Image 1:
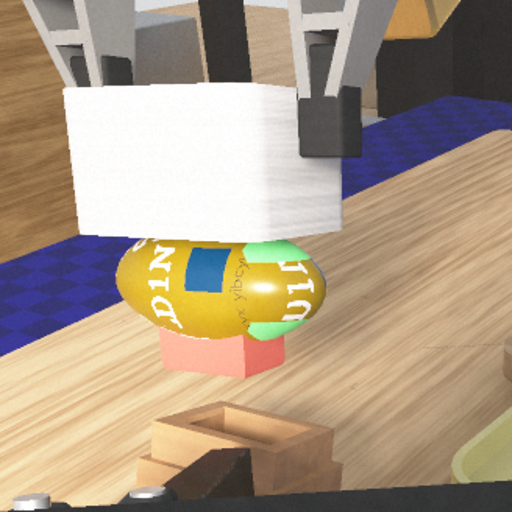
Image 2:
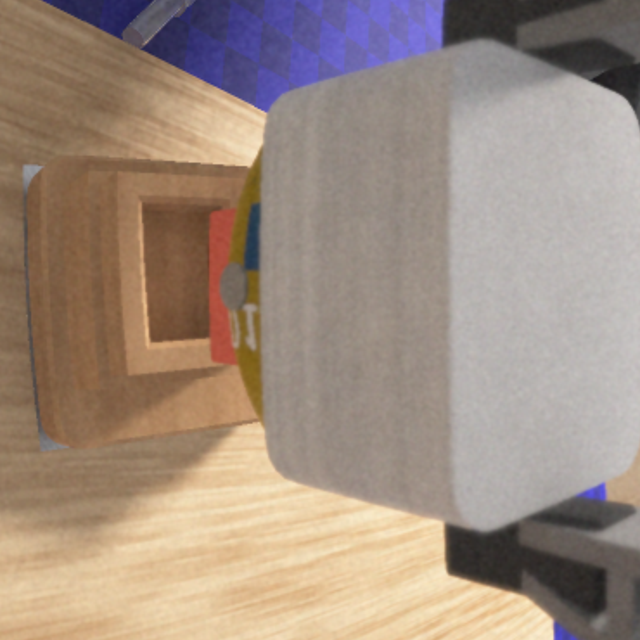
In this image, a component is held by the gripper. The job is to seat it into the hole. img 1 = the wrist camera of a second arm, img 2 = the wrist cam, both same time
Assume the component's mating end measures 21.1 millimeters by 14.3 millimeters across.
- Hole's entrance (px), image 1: (245, 424)
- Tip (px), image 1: (224, 366)
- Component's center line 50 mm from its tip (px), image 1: (207, 117)
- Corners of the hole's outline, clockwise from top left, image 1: (183, 420), (225, 408), (306, 428), (269, 442)
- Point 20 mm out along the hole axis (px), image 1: (251, 334)
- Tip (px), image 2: (247, 286)
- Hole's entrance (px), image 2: (188, 270)
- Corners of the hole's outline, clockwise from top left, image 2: (143, 201), (225, 204), (233, 336), (152, 342)
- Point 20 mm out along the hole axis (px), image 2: (250, 253)
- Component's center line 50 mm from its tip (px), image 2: (525, 285)
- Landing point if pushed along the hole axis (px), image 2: (209, 294)
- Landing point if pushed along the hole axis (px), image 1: (221, 423)
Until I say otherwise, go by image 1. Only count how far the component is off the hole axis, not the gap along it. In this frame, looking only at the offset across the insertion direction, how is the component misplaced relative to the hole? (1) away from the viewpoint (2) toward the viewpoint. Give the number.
2
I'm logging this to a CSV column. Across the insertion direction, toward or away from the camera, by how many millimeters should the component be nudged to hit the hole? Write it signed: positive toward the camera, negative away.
-0.6
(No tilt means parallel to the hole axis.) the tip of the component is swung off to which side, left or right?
right
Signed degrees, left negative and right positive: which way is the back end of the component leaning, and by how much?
-6.9°
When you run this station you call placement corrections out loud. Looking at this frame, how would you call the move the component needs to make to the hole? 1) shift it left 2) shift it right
2
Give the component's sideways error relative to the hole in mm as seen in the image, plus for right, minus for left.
-5.2 mm
